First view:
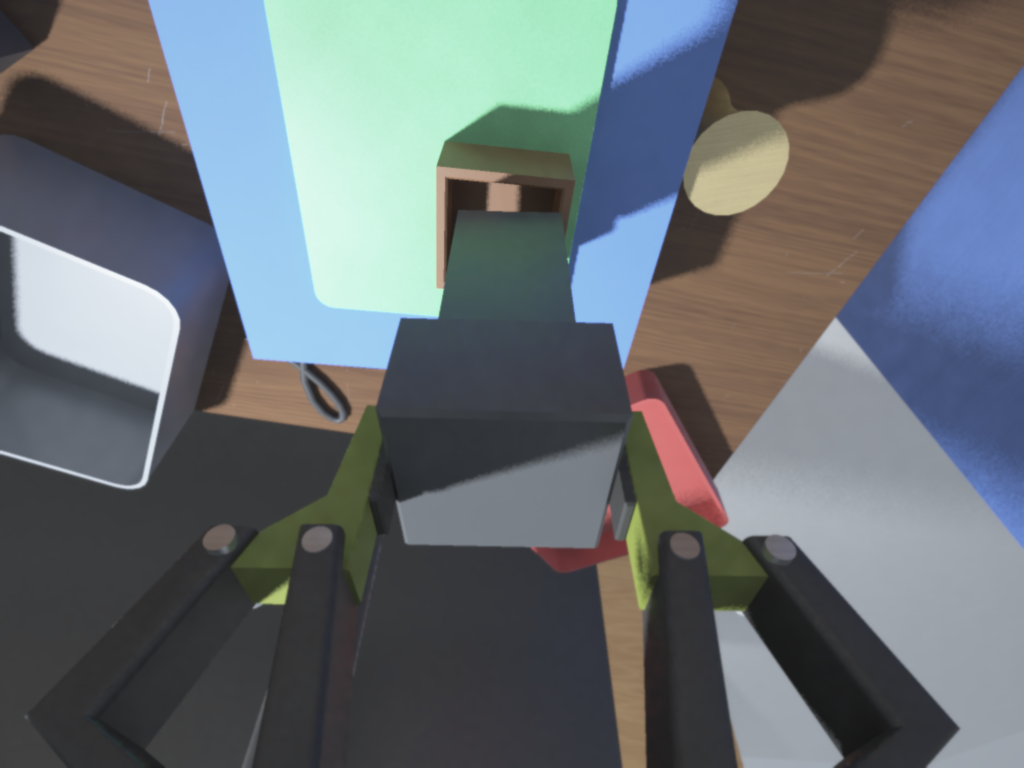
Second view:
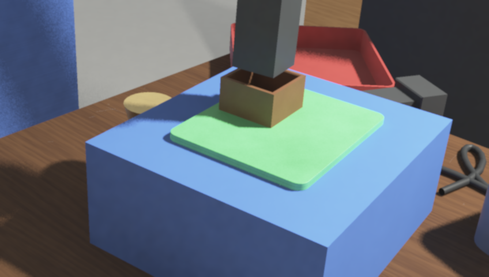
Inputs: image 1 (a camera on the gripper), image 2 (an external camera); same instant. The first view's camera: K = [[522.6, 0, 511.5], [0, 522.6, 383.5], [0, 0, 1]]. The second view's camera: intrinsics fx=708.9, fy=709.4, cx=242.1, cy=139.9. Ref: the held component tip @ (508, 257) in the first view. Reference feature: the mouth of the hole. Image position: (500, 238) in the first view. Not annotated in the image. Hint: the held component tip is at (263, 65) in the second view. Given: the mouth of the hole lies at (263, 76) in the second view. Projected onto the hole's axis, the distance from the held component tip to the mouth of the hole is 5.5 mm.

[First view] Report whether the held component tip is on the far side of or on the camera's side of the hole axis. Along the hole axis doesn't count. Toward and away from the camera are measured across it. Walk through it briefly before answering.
The first view: tip at (508, 257), hole at (500, 238)
The second view: tip at (263, 65), hole at (263, 76)
Let g be the gap along the axis, d the offset away from the first view's camera, and s the offset to the right in the first view
s ≈ 2.8 mm
In the first view it looks 5.6 mm out along the axis: 0.44 g + 0.9 d - 0.02 s = 5.6
In the second view it looks 6.9 mm out along the axis: 0.92 g + 0.35 d + 0.18 s = 6.9
Solving: g = 5.6 mm, d = 3.5 mm
So: far side
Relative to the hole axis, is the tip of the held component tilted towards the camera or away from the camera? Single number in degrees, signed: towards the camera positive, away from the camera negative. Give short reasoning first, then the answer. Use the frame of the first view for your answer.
If it were straight, the held component would be seen about 28° from end-on
It's seen about 30° from end-on
Its back end leans 30 - 28 = 2° away from the camera, so its tip points towards the camera
So: 2
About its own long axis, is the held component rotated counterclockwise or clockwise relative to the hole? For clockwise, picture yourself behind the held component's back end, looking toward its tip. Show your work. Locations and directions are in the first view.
Across its tip, its midline runs from (460, 256) to (557, 258)
Matched to the hole, that would run from (460, 253) to (556, 261)
So it's rolled about 4° counterclockwise
So: counterclockwise
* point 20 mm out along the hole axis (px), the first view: (499, 269)
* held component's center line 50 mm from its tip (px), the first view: (506, 361)
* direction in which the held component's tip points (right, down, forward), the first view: [0.01, -0.69, 0.73]
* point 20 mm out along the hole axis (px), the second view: (266, 47)
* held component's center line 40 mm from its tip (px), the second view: (269, 6)
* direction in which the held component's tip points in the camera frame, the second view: [-0.08, 0.89, 0.45]
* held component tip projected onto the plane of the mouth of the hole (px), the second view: (262, 73)
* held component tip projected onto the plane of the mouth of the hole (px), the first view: (509, 249)
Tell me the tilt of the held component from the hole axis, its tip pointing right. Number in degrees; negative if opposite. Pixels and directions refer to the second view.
-1
